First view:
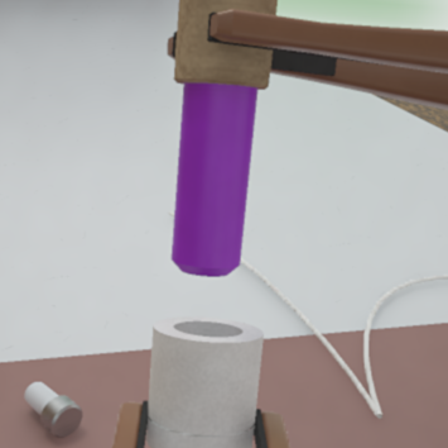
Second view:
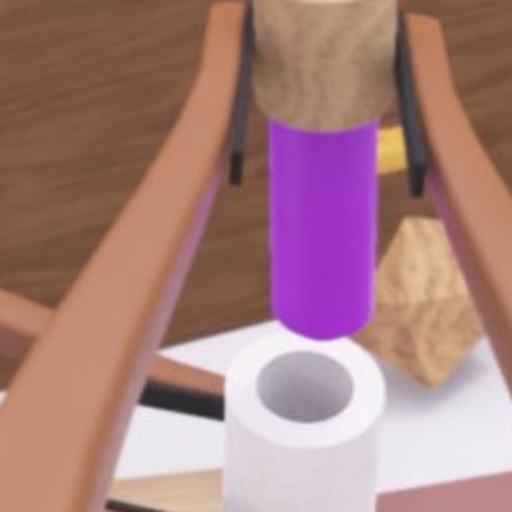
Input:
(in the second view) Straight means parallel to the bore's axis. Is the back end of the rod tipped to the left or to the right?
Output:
left

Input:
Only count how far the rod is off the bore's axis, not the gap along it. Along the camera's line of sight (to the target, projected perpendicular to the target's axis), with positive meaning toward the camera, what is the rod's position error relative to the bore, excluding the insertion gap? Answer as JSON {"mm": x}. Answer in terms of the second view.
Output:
{"mm": -1.0}

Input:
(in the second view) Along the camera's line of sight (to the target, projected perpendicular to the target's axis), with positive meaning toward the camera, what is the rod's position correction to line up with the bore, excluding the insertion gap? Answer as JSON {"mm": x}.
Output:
{"mm": 1.0}

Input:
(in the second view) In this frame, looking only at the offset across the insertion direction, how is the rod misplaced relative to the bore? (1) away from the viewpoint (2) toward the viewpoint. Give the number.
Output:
1

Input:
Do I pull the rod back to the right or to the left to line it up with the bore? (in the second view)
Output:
left

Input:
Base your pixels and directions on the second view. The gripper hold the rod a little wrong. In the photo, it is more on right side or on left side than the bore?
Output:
Right side
